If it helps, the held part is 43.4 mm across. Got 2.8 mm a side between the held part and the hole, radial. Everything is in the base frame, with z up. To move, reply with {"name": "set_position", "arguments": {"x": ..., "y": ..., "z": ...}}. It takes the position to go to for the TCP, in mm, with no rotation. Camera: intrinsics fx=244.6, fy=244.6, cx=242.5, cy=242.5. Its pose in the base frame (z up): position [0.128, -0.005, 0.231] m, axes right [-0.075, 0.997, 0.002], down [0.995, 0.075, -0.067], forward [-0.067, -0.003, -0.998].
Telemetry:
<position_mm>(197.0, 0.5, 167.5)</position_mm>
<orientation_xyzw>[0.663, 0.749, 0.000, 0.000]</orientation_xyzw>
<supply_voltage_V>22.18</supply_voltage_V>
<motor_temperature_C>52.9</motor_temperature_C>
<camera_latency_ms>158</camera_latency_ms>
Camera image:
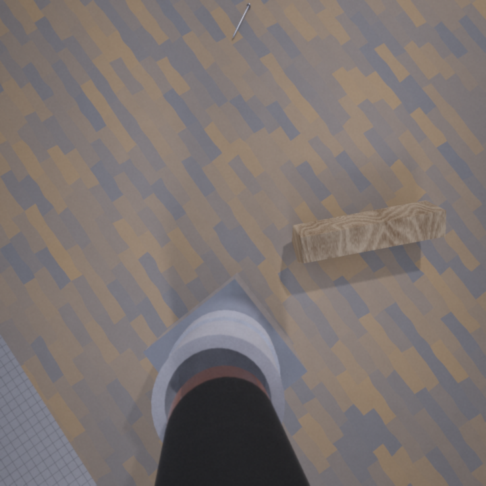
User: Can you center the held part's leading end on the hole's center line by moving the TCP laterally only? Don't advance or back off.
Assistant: {"name": "set_position", "arguments": {"x": 196.0, "y": -1.3, "z": 167.5}}

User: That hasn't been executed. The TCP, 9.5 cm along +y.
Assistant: {"name": "set_position", "arguments": {"x": 197.0, "y": 95.5, "z": 167.5}}
